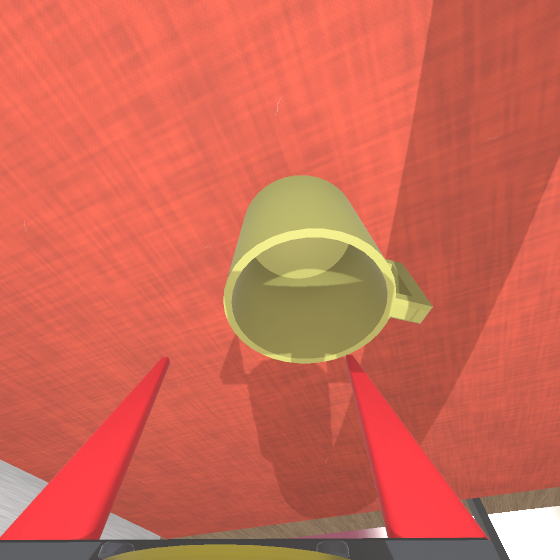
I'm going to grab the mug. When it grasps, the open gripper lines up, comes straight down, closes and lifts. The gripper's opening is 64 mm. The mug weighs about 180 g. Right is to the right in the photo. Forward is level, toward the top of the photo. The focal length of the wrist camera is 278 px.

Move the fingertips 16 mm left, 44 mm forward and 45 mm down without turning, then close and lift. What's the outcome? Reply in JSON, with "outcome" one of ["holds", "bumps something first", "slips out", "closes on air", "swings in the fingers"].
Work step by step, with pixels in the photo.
Open fingertips: (143, 201) and (299, 198)
Their height above the table: 57 mm
Way in: clear.
Between the pads: nothing. They close 3 mm to the side of it.
Answer: {"outcome": "closes on air"}
